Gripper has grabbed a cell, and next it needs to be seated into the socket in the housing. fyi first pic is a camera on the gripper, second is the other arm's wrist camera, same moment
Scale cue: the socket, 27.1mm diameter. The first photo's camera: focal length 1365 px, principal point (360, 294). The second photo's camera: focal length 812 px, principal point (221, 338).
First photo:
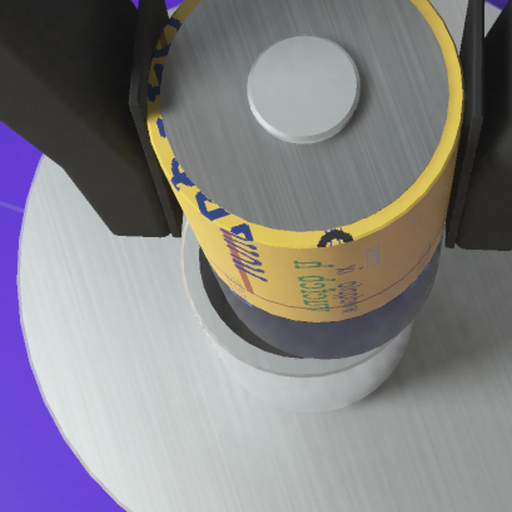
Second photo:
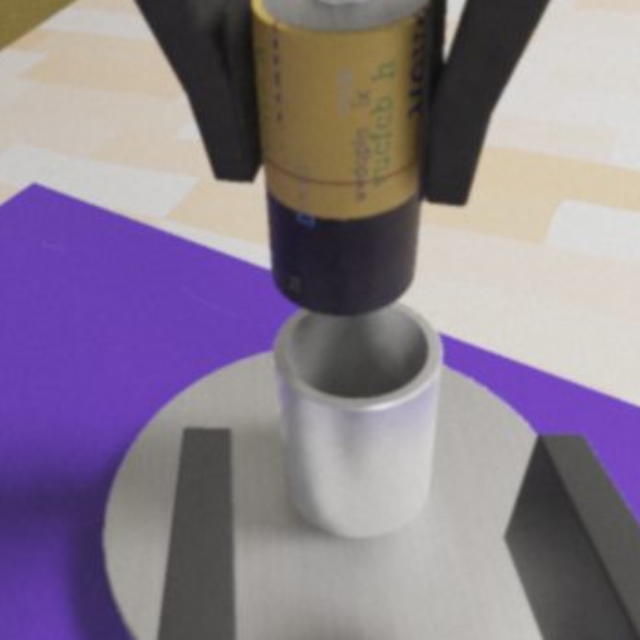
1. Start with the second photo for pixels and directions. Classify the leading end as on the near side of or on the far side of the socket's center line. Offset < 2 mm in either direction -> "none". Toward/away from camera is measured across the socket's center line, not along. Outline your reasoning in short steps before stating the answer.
The second photo: leading end at (342, 268), socket at (356, 346)
The first photo: leading end at (327, 250), socket at (304, 254)
Let g be the gap along the axis, d the offset away from the second photo's camera, and s the offset to the right in the second photo
s ≈ -2.4 mm
In the second photo it looks 14.2 mm out along the axis: 0.72 g + 0.69 d + 0.01 s = 14.2
In the first photo it looks 0.1 mm out along the axis: 0.22 g - 0.97 d - 0.08 s = 0.1
Solving: g = 16.2 mm, d = 3.8 mm
Answer: far side
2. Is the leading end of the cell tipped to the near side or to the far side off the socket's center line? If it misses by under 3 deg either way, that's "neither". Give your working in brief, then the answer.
Leading end at (342, 268)
30 mm back along its center line: (343, 121)
If it were straight, that would be at (340, 118)
The difference has a component of 3.4 px to the near side
At about 3.15 px/mm, that's 3.4 / 3.15 = 1.1 mm
Its tail end leans asin(1.1 / 30) = 2° that way, so its leading end points to the far side
Answer: neither
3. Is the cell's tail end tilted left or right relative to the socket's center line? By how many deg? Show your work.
Leading end at (342, 268)
30 mm back along its center line: (343, 121)
If it were straight, that would be at (340, 118)
The difference has a component of 3.8 px right
At about 6.49 px/mm, that's 3.8 / 6.49 = 0.6 mm
Its tail end leans asin(0.6 / 30) = 1° that way, so its leading end points left
Answer: right, 1 deg
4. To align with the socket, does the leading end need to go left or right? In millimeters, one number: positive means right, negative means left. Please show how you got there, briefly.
Leading end at (342, 268), socket at (356, 346)
Gap along the axis ≈ 16.0 mm
Pushed straight in, it lands at (343, 333)
Its miss has a component of 12.6 px left
Scale that way ≈ 5.25 px/mm
Offset = 12.6 / 5.25 = 2.4 mm
Answer: 2.4
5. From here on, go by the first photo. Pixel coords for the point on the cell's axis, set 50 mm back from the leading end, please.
(304, 91)
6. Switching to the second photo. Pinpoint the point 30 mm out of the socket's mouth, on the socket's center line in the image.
(356, 216)
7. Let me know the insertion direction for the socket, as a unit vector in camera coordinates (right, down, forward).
[0.11, 0.73, 0.68]
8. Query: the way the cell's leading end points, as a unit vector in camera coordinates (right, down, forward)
[0.10, 0.70, 0.70]
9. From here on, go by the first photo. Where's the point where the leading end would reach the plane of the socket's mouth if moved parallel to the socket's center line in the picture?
(328, 278)
